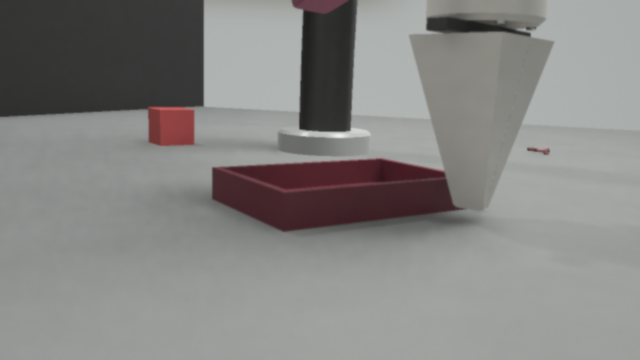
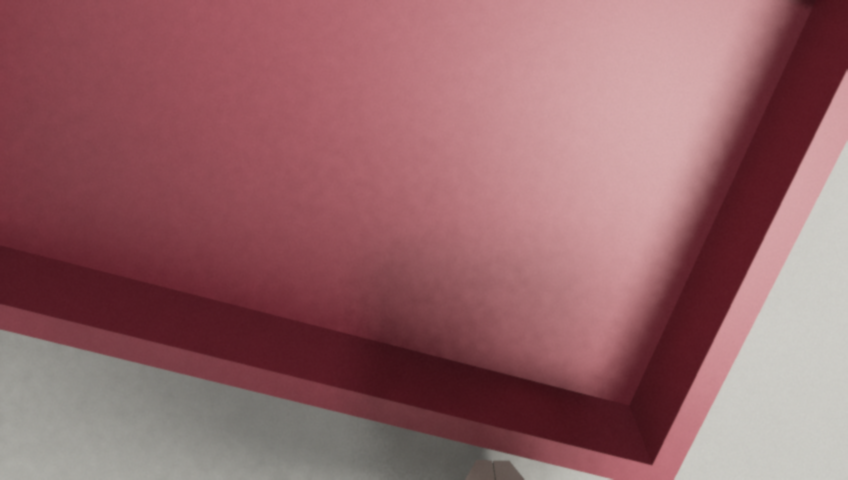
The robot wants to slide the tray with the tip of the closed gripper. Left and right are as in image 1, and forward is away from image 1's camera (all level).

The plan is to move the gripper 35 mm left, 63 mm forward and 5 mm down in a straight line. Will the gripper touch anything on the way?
Yes
